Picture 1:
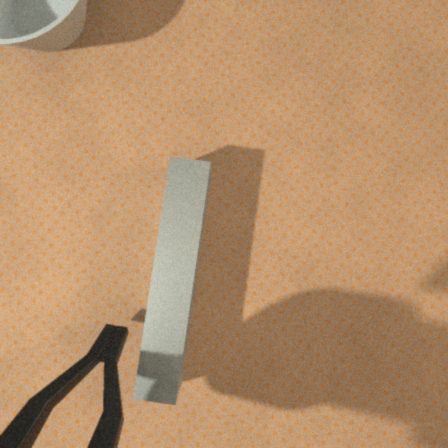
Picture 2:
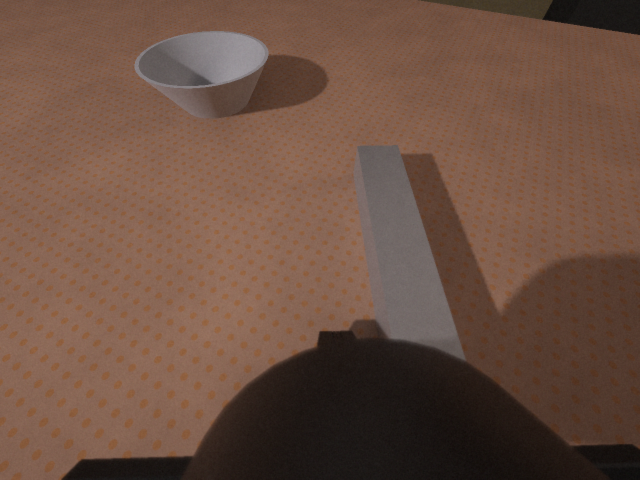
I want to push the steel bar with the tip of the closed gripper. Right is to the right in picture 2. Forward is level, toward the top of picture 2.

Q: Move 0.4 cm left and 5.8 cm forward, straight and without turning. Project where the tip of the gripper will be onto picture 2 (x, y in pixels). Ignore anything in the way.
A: [326, 244]

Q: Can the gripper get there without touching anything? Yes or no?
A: Yes

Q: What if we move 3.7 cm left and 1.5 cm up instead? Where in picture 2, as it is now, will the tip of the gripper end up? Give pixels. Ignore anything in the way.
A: [258, 329]

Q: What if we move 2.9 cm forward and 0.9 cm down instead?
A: [333, 294]

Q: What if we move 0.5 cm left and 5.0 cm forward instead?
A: [324, 256]

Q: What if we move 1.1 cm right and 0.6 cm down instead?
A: [355, 342]
